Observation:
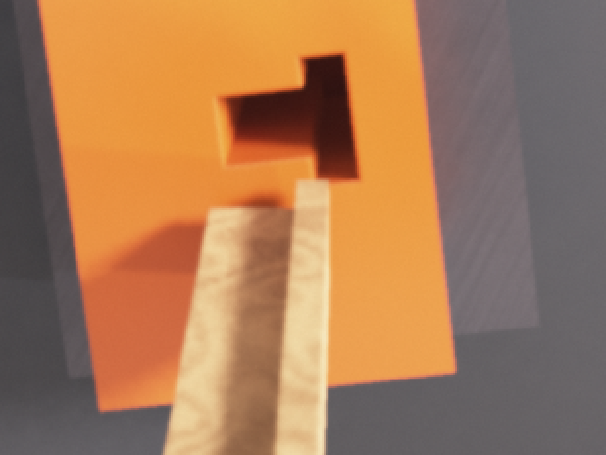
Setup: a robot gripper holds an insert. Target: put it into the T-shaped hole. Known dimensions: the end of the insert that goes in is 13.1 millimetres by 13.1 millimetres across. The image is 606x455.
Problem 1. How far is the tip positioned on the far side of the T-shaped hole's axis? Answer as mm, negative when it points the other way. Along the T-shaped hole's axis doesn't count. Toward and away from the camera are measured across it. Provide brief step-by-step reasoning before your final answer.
Tip at [269, 233], T-shaped hole at [285, 125]
Gap along the axis ≈ 2.6 mm
Pushed straight in, it lands at [270, 226]
Its miss has a component of 102.5 px away from the camera
Scale that way ≈ 8.64 px/mm
Offset = 102.5 / 8.64 = 11.9 mm
Answer: 11.9
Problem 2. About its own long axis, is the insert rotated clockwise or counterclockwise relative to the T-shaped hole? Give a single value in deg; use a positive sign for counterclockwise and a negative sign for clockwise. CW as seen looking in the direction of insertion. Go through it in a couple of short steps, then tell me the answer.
Across its tip, its midline runs from [210, 233] to [328, 233]
Matched to the T-shaped hole, that would run from [211, 240] to [328, 227]
So it's rolled about 7° clockwise
Answer: -7
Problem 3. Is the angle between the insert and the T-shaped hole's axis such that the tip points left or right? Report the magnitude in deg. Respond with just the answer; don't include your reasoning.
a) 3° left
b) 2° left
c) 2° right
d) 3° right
b
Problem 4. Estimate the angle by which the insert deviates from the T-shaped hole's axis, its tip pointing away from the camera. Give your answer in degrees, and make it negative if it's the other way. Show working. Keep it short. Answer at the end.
If it were straight, the insert would be seen about 18° from end-on
It's seen about 27° from end-on
Its back end leans 27 - 18 = 9° away from the camera, so its tip points toward the camera
Answer: -9
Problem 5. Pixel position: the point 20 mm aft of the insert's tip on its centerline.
[259, 326]
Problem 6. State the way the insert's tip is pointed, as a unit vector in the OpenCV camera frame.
[0.00, -0.30, 0.95]
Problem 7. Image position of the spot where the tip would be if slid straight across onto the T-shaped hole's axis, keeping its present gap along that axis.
[284, 131]
